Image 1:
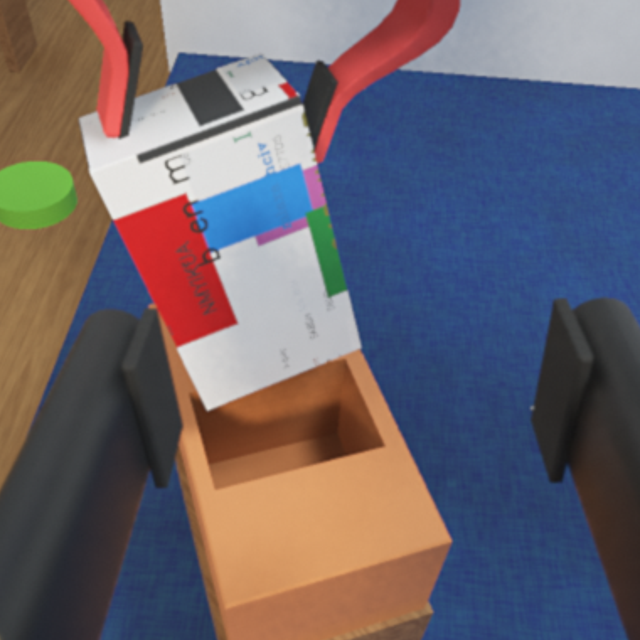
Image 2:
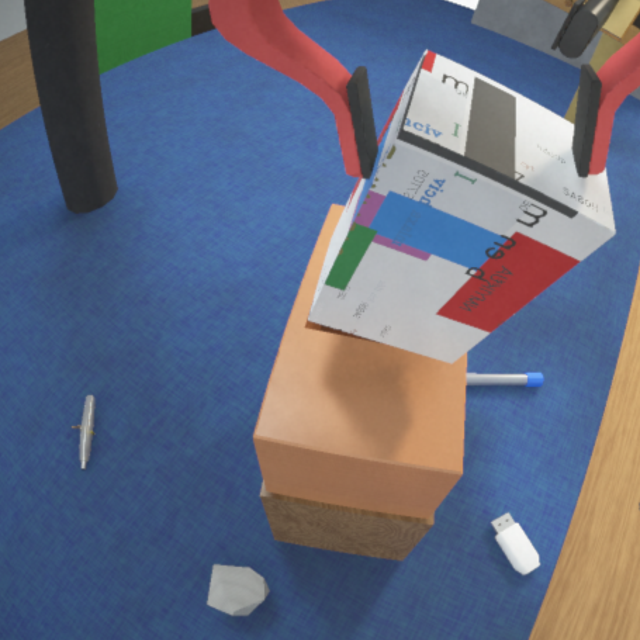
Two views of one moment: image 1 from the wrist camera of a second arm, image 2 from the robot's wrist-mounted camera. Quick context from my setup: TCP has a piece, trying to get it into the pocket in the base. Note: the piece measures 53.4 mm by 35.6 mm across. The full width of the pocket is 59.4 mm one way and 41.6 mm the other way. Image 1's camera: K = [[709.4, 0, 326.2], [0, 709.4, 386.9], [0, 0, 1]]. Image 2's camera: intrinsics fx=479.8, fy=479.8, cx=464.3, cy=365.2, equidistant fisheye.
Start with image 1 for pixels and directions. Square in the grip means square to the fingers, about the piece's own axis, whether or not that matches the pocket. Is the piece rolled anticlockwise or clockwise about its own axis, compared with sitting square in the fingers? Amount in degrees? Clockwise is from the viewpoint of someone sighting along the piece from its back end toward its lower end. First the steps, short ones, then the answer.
Across its lower end, its midline runs from (196, 376) to (342, 318)
Square in the fingers, that would run from (198, 380) to (340, 314)
So it's rolled about 5° clockwise
So: 5 degrees clockwise

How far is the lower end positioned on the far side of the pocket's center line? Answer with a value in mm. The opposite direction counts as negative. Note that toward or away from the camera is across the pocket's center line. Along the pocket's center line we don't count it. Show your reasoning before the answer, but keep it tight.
Image 1: lower end at (270, 347), pocket at (285, 419)
Image 2: lower end at (390, 299), pocket at (386, 303)
Let g be the gap along the axis, d the offset away from image 1's camera, and s the offset to the right in image 1
s ≈ -4.9 mm
In image 1 it looks 24.5 mm out along the axis: 0.59 g + 0.81 d + 0.01 s = 24.5
In image 2 it looks 1.6 mm out along the axis: 0.67 g - 0.72 d + 0.18 s = 1.6
Solving: g = 20.3 mm, d = 15.5 mm
So: 15.5

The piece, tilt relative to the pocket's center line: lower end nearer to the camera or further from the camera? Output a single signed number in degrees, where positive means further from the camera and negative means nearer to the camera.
-7

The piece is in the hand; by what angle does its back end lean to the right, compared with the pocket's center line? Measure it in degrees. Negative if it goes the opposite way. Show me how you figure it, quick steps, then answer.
Lower end at (270, 347)
50 mm back along its center line: (224, 222)
If it were straight, that would be at (268, 229)
The difference has a component of 44.2 px to the left
At about 3.49 px/mm, that's 44.2 / 3.49 = 12.7 mm
Its back end leans asin(12.7 / 50) = 15° that way, so its lower end points to the right
So: -15
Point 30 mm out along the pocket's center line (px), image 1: (285, 363)
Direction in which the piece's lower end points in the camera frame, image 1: [0.21, 0.68, 0.70]
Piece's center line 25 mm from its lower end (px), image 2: (417, 263)
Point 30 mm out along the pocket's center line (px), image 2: (399, 250)
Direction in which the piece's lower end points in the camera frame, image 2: [-0.47, 0.35, 0.81]
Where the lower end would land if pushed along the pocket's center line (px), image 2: (381, 334)
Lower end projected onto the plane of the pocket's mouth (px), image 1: (271, 384)
